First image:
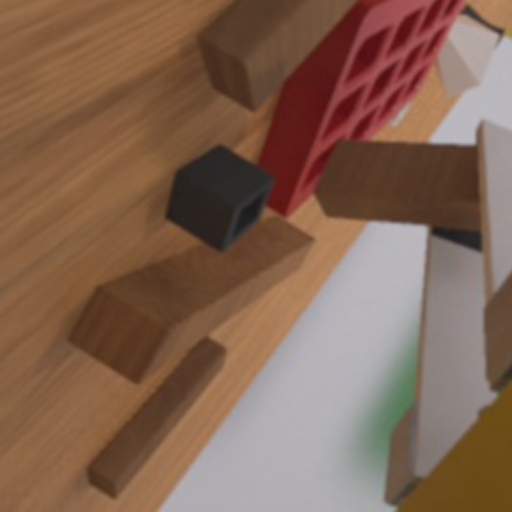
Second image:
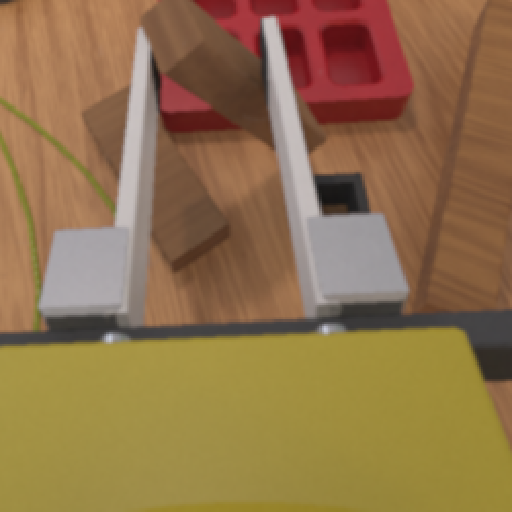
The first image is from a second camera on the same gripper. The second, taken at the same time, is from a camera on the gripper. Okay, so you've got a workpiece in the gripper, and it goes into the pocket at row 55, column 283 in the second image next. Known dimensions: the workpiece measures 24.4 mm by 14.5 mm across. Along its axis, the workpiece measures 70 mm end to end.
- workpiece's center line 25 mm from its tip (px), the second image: (256, 96)

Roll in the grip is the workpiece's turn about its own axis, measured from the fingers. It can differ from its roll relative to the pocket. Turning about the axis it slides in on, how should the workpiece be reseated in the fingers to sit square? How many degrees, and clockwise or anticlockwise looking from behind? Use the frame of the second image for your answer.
20 degrees clockwise

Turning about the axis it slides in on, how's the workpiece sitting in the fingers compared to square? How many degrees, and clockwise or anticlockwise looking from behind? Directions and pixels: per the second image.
20 degrees anticlockwise

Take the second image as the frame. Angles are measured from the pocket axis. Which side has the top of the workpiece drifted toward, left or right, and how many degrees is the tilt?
Left, 31°

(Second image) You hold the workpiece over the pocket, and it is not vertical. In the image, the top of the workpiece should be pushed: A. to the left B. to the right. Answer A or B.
B

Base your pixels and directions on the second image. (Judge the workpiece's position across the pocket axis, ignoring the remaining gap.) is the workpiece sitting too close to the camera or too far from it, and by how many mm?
too close to the camera, 40.4 mm

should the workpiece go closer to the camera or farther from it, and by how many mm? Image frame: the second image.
farther from the camera, 40.4 mm
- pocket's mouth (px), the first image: (345, 113)
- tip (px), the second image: (294, 125)
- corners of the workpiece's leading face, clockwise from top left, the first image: (341, 137), (354, 166), (327, 220), (311, 190)

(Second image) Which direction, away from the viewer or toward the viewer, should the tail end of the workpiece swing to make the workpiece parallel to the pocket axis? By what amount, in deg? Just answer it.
8° away

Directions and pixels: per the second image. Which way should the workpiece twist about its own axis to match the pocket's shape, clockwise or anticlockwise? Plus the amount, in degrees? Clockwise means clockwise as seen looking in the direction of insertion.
20° clockwise

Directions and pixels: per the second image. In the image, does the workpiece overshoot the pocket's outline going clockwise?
No.
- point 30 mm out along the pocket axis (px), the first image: (409, 151)
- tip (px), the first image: (334, 177)
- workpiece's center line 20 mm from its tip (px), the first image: (389, 181)
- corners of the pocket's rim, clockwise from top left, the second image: (254, 28), (302, 24), (314, 85), (262, 89)
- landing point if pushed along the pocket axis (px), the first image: (291, 151)
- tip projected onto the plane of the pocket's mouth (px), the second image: (292, 147)

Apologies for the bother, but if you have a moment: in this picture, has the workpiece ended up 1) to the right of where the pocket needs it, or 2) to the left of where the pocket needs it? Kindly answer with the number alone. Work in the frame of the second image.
1

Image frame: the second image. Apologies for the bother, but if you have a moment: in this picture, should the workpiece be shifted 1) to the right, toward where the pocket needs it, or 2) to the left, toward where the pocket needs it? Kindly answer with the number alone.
2

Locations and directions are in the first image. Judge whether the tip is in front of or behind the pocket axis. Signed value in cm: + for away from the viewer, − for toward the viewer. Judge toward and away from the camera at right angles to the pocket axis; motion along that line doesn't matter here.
-3.43

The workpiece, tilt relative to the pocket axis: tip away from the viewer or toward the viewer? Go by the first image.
away

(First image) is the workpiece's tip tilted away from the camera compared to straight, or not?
yes
